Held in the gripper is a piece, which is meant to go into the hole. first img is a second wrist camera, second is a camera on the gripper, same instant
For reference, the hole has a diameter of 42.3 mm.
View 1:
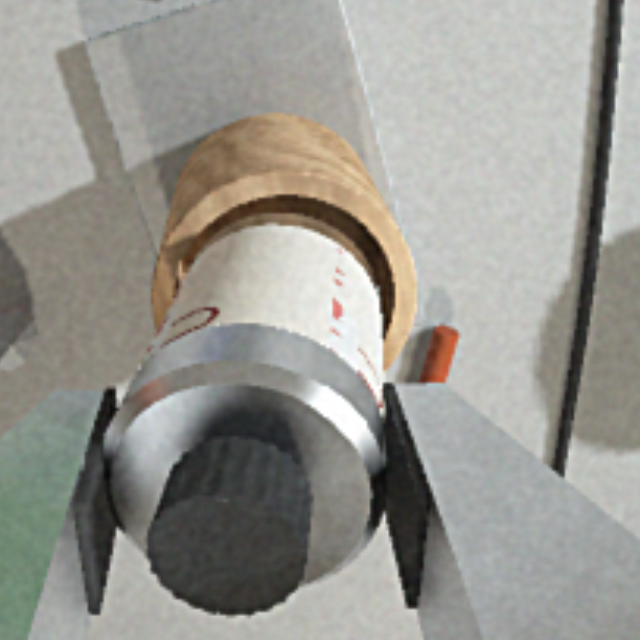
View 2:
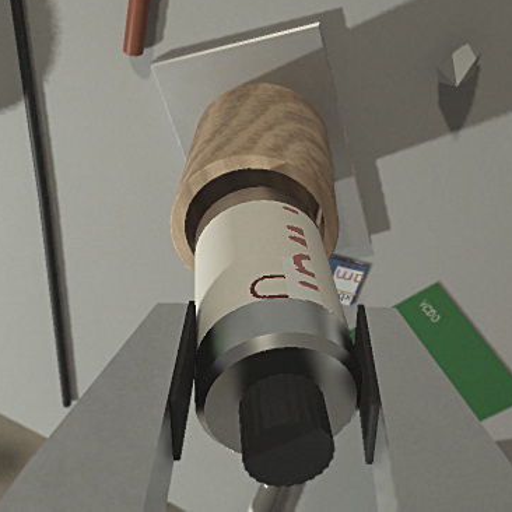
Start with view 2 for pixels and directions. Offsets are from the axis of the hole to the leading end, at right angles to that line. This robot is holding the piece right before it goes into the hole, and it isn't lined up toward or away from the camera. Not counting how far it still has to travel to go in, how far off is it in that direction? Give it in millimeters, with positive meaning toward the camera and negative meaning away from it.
-0.8 mm
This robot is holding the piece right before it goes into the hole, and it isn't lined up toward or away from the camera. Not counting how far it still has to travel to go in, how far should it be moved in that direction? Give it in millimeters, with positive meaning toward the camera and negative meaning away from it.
+0.8 mm
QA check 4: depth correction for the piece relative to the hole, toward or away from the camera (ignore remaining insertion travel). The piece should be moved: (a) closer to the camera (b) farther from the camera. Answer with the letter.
a
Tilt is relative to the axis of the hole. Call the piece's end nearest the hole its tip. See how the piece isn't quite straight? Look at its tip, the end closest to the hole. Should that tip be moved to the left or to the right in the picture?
Right
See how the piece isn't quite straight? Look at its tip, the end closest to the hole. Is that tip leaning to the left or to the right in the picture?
Left
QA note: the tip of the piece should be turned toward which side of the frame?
Right
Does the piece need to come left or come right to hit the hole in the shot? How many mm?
Left, 0.8 mm
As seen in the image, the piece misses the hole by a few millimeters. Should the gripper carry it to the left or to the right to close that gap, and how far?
To the left, 0.8 mm
